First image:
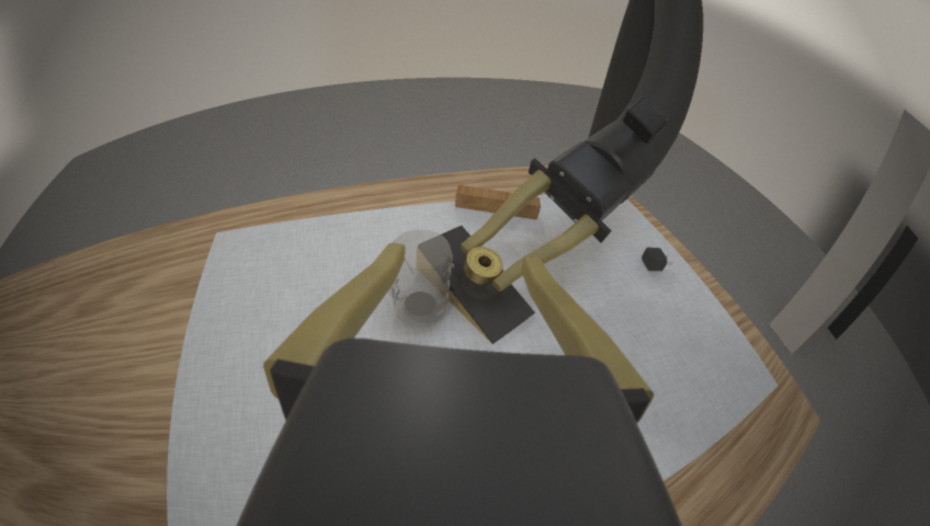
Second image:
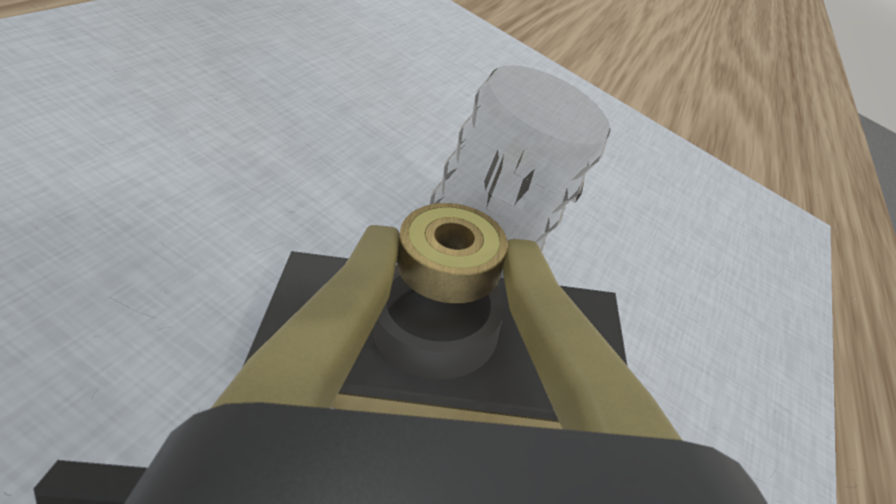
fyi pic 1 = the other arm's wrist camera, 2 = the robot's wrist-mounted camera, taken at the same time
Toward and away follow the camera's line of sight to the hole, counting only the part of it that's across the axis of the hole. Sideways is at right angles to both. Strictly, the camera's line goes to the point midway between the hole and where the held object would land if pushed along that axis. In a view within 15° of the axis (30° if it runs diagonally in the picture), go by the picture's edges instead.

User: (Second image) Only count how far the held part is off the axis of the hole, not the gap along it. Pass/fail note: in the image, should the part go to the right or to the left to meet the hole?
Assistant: To the left
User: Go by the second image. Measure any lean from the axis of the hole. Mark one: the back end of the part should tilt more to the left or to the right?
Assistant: left
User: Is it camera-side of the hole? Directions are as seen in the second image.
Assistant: No.
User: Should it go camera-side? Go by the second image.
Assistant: Yes.
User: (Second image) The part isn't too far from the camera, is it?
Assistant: Yes, it is.
